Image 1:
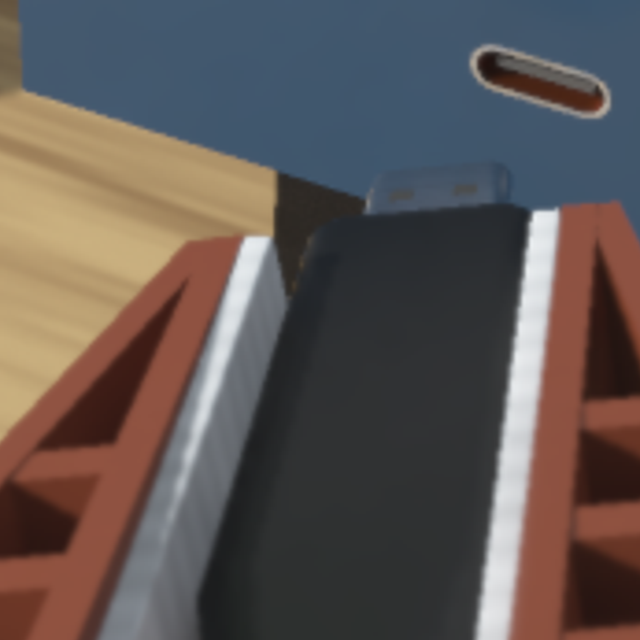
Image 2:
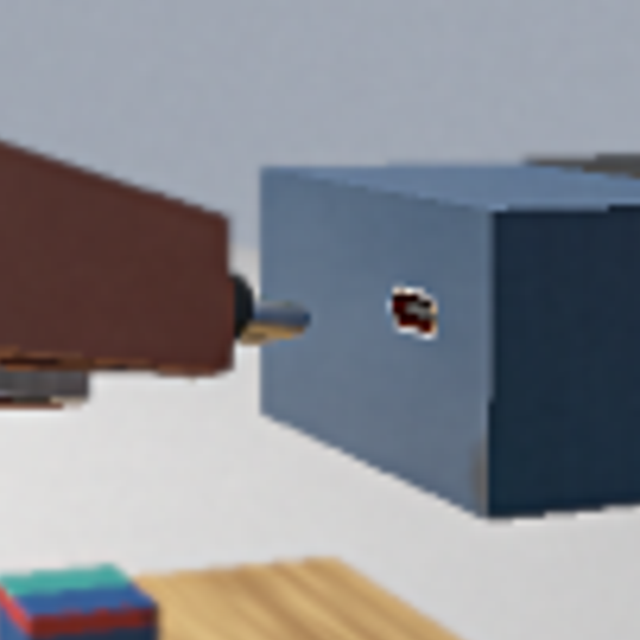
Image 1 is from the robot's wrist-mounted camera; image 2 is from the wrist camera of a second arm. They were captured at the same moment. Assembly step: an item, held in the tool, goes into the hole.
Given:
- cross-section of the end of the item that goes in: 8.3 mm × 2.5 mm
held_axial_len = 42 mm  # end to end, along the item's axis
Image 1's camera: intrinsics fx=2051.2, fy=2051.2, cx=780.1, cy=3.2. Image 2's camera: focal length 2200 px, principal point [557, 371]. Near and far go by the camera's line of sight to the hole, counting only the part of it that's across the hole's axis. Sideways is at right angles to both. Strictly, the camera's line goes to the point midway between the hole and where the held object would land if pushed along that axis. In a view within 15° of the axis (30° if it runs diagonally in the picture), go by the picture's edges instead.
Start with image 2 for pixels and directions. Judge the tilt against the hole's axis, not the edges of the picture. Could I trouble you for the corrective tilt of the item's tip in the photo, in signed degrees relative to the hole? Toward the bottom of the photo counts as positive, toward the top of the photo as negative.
-8°
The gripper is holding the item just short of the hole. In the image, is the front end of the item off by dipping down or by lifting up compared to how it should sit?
down
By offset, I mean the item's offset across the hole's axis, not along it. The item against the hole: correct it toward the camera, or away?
toward the camera
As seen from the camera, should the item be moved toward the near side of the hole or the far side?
near
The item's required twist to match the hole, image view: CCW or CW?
CW
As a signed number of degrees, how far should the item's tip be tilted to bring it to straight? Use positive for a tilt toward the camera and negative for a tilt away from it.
+17°
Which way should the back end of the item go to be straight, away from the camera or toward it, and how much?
Away from the camera, 17 degrees.
